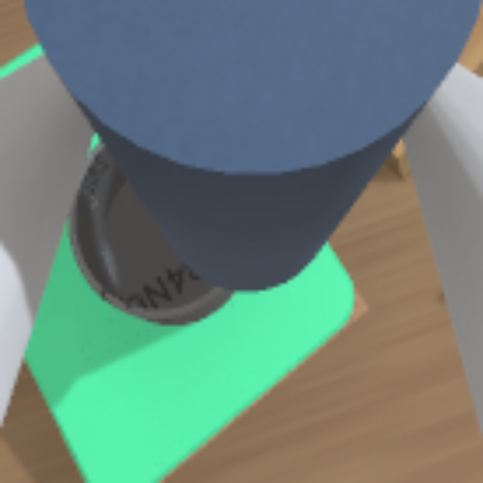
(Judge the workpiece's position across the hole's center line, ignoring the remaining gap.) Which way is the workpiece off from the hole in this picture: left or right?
right

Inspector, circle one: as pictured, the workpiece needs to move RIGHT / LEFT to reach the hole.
Left

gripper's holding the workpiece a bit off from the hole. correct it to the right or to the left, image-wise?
to the left
